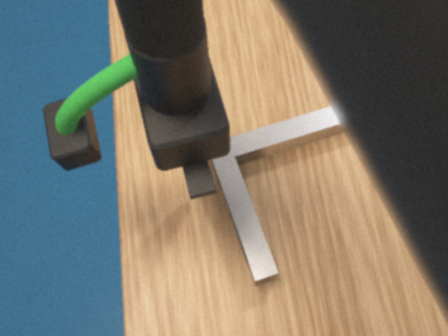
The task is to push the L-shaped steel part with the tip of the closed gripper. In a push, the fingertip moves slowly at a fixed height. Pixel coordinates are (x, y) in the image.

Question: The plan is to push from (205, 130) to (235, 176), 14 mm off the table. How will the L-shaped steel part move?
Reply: It slides, and turns counterclockwise by about 20° (seen from above).
